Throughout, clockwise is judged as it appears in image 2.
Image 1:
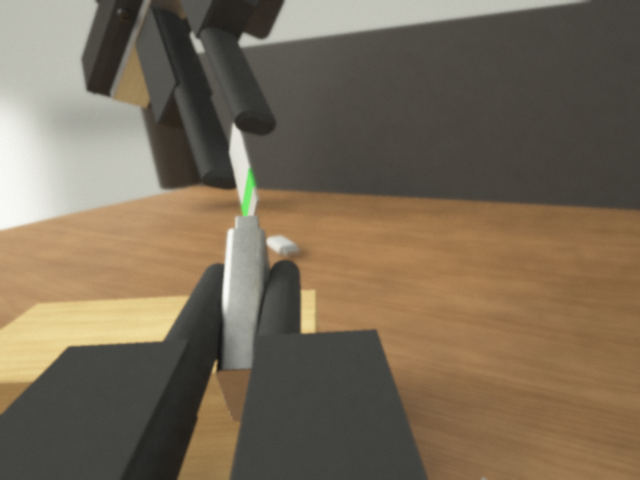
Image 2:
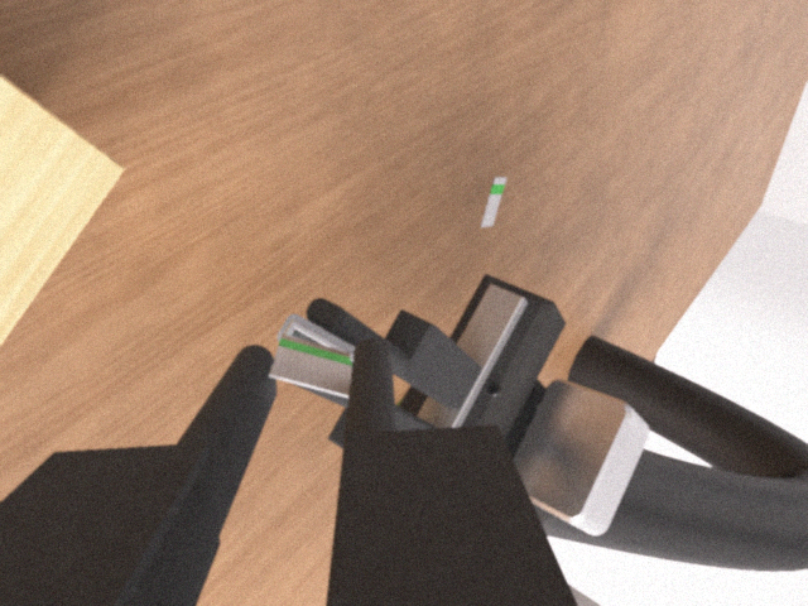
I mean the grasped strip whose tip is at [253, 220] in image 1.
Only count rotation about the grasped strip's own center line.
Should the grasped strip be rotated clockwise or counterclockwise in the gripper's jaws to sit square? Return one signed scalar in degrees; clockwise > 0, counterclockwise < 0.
-21
